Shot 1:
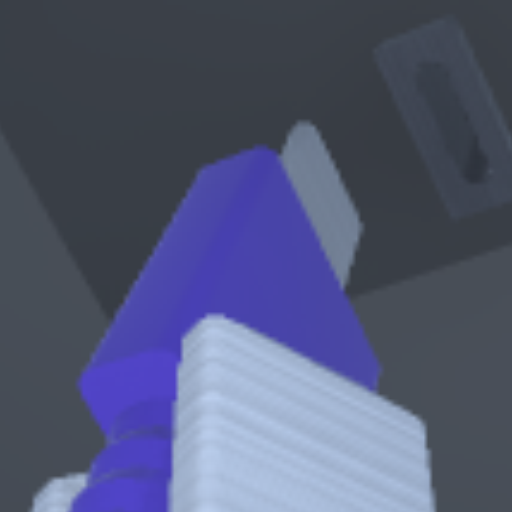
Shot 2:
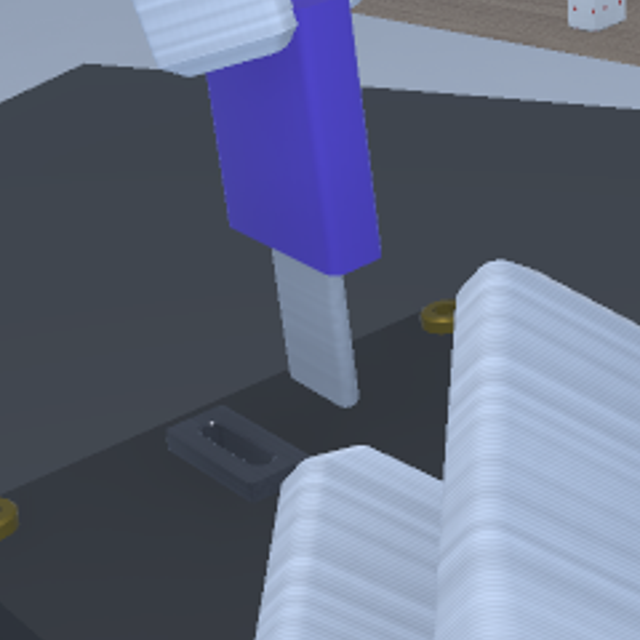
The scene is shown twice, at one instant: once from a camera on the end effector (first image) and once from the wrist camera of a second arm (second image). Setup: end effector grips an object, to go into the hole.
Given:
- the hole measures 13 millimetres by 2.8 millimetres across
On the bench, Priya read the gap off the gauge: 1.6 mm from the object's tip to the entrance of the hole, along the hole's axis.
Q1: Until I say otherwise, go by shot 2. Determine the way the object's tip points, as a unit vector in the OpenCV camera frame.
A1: [0.08, 0.95, 0.29]

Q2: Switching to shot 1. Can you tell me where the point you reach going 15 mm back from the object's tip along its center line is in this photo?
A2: (300, 251)

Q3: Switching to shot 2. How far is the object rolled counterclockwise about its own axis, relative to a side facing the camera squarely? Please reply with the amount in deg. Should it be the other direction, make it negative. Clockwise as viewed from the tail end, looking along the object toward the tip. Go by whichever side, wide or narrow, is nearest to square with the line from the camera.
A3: 31.1

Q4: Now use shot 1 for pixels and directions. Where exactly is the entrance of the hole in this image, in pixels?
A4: (452, 124)

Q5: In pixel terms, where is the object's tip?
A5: (327, 179)

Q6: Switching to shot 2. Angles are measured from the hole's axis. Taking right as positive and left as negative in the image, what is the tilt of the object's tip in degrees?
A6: 2.2°

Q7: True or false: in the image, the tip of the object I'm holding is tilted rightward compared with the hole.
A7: True

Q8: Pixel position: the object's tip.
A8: (324, 388)

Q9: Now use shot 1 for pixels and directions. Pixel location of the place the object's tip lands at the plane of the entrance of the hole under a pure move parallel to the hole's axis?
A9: (330, 172)

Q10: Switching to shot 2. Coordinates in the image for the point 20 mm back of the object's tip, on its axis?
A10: (303, 237)

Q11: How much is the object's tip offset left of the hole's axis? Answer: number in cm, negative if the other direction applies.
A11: -1.1

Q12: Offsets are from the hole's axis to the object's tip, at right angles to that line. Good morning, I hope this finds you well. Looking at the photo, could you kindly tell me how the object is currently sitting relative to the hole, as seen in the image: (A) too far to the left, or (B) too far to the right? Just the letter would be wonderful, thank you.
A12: B

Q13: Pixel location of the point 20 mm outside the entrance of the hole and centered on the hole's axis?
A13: (217, 282)

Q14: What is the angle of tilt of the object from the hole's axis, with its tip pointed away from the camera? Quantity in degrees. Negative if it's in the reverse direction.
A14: 2.3

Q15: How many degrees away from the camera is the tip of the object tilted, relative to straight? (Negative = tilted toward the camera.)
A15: 2.3°

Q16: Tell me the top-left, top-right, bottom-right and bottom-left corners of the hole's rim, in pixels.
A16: (195, 429), (216, 419), (277, 456), (257, 466)

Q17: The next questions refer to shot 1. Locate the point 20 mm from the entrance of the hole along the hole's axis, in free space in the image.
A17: (423, 225)

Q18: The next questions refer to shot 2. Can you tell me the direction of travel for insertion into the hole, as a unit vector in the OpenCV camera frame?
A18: [0.05, 0.97, 0.25]

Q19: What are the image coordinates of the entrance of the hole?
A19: (235, 442)

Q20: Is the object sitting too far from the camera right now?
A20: Yes

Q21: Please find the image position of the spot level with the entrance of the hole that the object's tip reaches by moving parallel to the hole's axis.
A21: (325, 400)

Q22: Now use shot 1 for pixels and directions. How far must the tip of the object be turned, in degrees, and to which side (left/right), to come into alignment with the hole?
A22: 1.7 degrees, right
